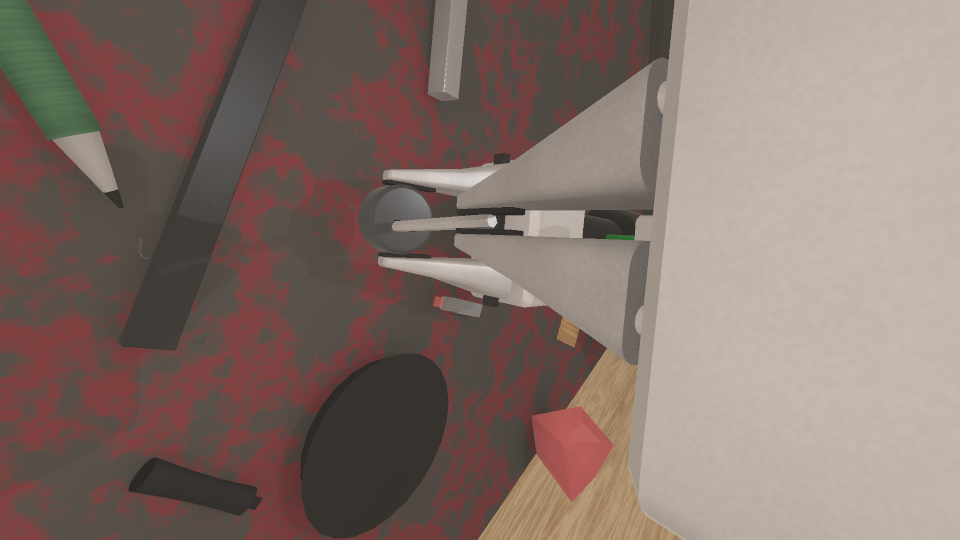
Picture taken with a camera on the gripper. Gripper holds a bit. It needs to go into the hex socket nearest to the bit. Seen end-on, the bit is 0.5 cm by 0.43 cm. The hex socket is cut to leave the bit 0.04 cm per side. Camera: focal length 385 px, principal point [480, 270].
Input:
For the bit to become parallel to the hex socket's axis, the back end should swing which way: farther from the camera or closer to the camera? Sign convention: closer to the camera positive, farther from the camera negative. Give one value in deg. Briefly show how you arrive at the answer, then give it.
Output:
If it were straight, the bit would be seen about 25° from end-on
It's seen about 26° from end-on
Its back end leans 26 - 25 = 1° farther from the camera, so its tip points closer to the camera
Final answer: 1
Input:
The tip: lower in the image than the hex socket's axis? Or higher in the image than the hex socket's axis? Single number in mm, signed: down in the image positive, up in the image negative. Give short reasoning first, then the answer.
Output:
Tip at [396, 226], hex socket at [396, 225]
Gap along the axis ≈ 3.4 mm
Pushed straight in, it lands at [392, 226]
Its miss has a component of 1.4 px down in the image
Scale that way ≈ 2.12 px/mm
Offset = 1.4 / 2.12 = 0.7 mm
Final answer: 0.7
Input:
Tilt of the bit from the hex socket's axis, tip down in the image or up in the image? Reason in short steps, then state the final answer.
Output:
Tip at [396, 226]
50 mm back along its center line: [457, 223]
If it were straight, that would be at [455, 228]
The difference has a component of 5.0 px up in the image
At about 2.77 px/mm, that's 5.0 / 2.77 = 1.8 mm
Its back end leans asin(1.8 / 50) = 2° that way, so its tip points down in the image
Final answer: Down
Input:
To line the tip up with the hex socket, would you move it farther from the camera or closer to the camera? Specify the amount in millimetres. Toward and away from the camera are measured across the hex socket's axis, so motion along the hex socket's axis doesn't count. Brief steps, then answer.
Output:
Tip at [396, 226], hex socket at [396, 225]
Gap along the axis ≈ 3.4 mm
Pushed straight in, it lands at [392, 226]
Its miss has a component of 4.1 px closer to the camera
Scale that way ≈ 1.96 px/mm
Offset = 4.1 / 1.96 = 2.1 mm
Final answer: Farther, 2.1 mm
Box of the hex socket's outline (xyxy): [391, 219, 402, 230]
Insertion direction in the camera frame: [-0.60, -0.10, 0.79]
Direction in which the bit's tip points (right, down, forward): [-0.62, -0.06, 0.78]
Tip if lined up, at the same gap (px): [400, 225]
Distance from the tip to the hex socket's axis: 2.2 mm
